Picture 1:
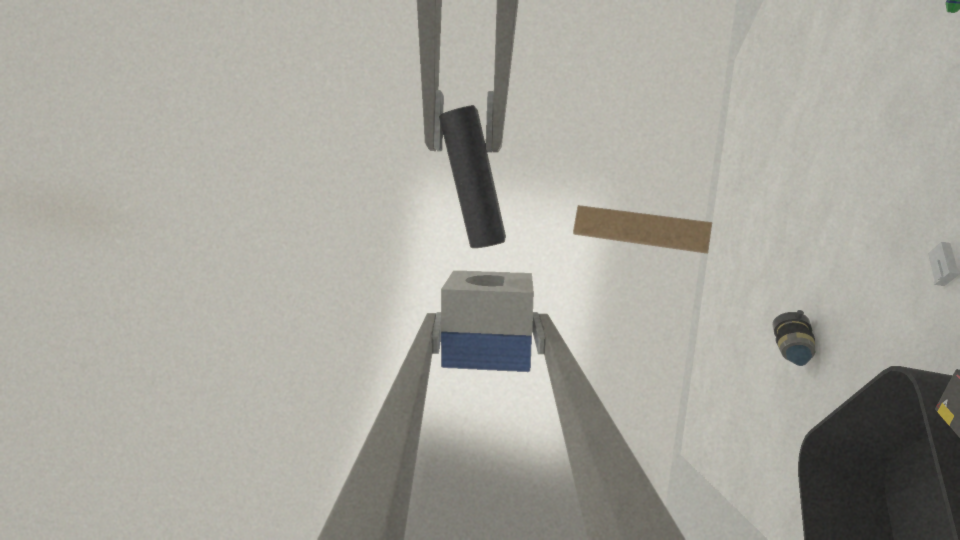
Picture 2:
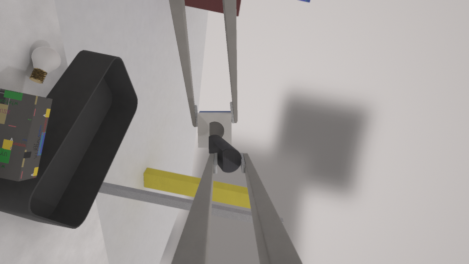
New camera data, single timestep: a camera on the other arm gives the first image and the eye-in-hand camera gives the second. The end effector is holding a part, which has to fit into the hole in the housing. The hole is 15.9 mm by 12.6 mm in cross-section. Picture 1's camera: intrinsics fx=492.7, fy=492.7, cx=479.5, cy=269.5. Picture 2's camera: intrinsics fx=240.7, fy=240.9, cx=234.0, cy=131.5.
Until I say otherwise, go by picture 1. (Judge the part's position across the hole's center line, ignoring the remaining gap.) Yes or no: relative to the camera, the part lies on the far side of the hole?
Yes

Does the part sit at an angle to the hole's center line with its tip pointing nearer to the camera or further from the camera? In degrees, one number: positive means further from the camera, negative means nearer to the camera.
-1

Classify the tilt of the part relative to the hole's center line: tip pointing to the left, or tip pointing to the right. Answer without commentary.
Right

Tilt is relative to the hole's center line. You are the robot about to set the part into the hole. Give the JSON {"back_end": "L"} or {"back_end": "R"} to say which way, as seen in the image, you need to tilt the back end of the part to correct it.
{"back_end": "R"}

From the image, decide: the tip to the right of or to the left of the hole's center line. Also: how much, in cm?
0.06 cm right

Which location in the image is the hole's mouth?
(489, 280)

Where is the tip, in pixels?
(492, 242)

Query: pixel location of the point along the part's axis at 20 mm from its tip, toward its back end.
(479, 183)

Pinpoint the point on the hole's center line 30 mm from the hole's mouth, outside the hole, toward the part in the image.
(492, 187)

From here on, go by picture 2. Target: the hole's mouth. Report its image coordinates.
(214, 131)

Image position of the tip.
(214, 144)

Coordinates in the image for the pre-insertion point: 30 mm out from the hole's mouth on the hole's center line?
(213, 139)

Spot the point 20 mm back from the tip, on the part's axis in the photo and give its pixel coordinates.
(220, 150)

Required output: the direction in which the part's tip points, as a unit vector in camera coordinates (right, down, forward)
[-0.30, -0.18, 0.94]

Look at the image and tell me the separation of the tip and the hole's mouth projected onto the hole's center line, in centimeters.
1.12

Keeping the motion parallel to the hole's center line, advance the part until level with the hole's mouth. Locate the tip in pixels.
(214, 141)

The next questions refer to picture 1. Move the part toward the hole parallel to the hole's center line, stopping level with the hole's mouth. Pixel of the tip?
(492, 274)

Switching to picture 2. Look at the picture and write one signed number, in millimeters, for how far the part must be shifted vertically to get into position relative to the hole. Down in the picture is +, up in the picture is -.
-8.4 mm
